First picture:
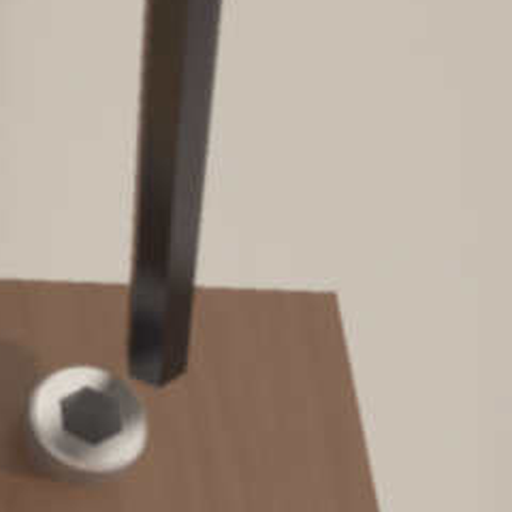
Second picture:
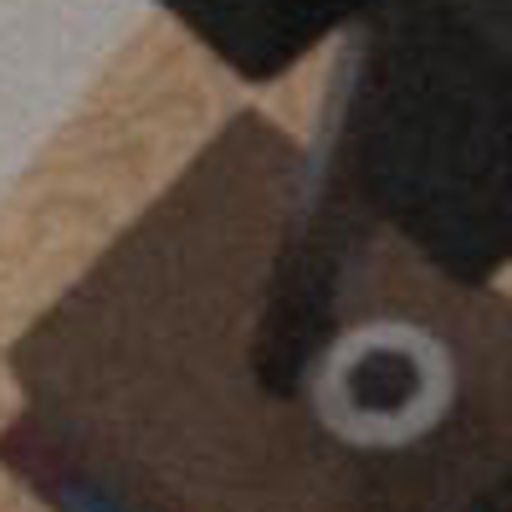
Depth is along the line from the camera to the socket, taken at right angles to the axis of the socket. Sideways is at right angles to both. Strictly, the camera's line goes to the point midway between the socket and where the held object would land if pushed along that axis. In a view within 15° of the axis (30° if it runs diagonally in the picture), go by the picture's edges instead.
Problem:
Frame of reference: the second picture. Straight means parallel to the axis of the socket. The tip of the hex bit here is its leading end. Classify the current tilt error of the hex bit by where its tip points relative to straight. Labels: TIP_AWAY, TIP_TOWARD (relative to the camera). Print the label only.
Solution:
TIP_AWAY

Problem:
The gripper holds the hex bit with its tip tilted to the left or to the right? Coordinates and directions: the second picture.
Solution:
The tip is tilted to the left.

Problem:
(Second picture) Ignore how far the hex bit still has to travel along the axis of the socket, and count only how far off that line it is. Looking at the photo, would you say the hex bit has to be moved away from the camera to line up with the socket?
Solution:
No

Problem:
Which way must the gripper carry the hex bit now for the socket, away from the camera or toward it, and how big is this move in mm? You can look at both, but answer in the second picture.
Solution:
Toward the camera, 2 mm.

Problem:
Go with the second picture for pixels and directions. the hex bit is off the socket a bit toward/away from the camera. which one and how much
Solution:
away, 2 mm

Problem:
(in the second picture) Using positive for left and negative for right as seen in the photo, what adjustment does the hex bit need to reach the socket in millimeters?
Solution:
-7 mm

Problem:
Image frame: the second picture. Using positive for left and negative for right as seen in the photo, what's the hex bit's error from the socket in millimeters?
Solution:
+7 mm

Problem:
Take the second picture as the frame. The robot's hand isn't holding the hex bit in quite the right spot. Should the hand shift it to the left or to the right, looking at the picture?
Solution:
It should shift it to the right.
